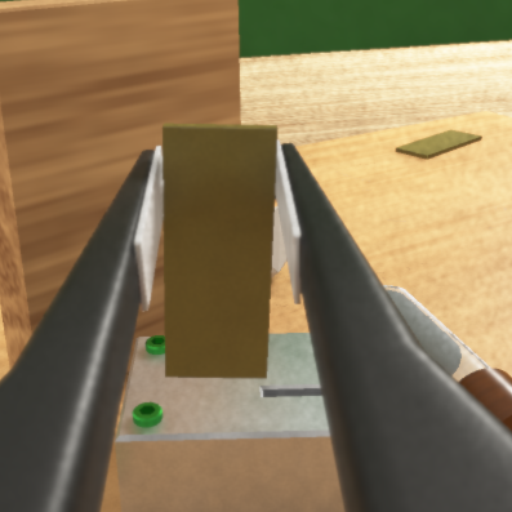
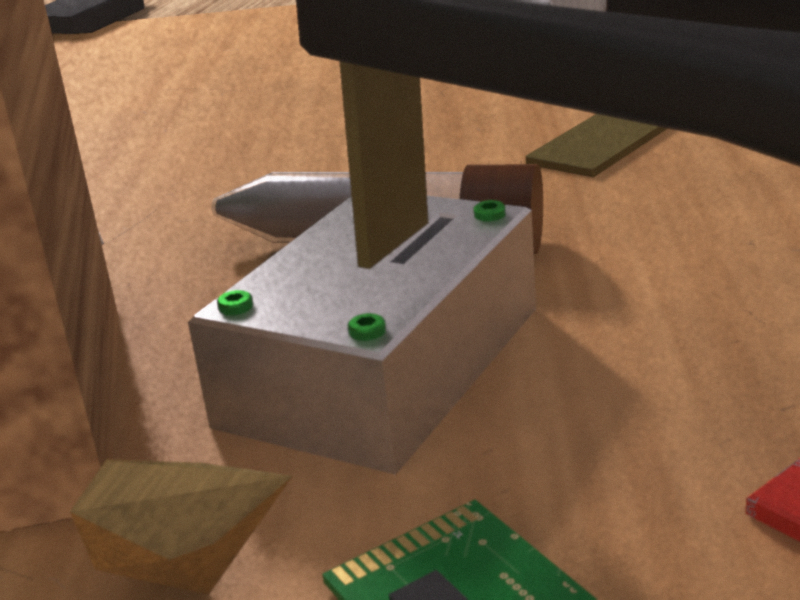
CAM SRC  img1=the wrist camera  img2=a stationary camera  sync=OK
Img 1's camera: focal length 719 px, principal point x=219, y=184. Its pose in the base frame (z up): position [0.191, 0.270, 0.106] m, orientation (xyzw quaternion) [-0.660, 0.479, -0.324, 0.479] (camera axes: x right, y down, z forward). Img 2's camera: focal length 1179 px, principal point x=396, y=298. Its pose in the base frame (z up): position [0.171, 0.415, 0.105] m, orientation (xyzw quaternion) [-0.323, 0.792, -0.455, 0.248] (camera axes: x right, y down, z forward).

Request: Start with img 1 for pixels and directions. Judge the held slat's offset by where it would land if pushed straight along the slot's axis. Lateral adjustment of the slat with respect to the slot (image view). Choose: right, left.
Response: Right

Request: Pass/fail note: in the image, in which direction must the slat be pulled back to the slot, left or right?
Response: Right

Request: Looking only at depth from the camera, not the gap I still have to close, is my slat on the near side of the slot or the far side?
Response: It's on the near side.

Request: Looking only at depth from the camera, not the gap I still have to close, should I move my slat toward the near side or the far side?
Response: Toward the far side.

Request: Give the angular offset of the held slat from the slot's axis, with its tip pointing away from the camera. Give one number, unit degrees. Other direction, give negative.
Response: 0

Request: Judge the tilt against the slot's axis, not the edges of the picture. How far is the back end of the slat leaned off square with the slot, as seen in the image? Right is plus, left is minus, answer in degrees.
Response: 3°

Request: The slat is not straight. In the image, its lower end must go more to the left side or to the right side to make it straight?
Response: right
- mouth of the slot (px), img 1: x=312, y=390
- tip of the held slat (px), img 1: x=216, y=375
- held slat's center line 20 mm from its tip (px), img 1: x=217, y=278
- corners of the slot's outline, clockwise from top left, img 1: x=262, y=387, x=359, y=384, x=362, y=392, x=263, y=395
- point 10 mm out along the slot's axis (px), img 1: x=312, y=345
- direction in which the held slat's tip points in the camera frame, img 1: [-0.01, 0.94, 0.34]
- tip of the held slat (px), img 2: x=394, y=245
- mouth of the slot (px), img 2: x=421, y=237
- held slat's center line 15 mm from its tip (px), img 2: x=387, y=152
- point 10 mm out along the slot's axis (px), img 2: x=416, y=183
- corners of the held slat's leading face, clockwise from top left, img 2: x=357, y=268, x=416, y=222, x=428, y=224, x=370, y=270
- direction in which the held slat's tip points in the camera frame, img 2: [0.07, 0.90, 0.43]
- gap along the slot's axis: 7.8 mm
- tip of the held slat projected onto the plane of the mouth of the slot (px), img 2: x=399, y=290
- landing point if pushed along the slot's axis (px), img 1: x=217, y=410

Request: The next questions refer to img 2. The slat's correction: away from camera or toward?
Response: Away from the camera.

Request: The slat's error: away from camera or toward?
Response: Toward the camera.
